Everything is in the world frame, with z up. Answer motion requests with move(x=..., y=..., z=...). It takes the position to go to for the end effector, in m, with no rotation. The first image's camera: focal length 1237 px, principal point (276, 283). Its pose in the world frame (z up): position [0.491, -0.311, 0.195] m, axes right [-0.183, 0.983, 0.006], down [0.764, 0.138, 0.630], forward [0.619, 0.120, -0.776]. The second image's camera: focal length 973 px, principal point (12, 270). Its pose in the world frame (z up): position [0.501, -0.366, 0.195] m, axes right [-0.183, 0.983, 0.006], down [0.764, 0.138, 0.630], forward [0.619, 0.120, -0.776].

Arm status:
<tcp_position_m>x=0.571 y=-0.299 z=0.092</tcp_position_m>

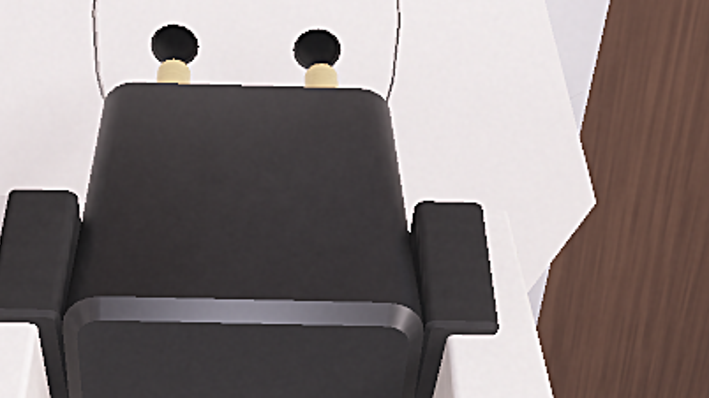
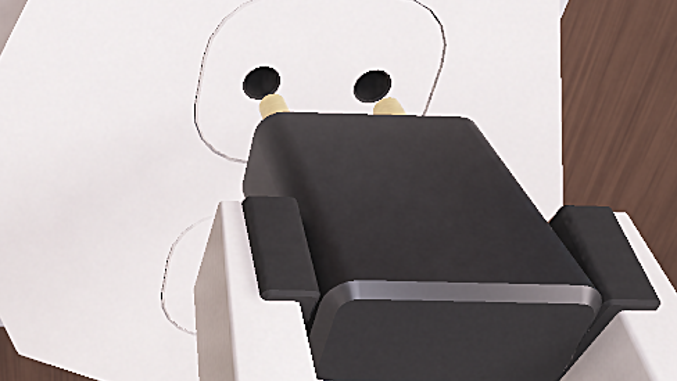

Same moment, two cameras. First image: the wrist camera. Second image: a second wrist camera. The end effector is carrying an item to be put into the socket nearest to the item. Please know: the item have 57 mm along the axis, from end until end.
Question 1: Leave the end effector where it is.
move(x=0.571, y=-0.299, z=0.092)
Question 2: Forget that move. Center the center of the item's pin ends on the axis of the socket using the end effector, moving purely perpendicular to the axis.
move(x=0.571, y=-0.299, z=0.092)
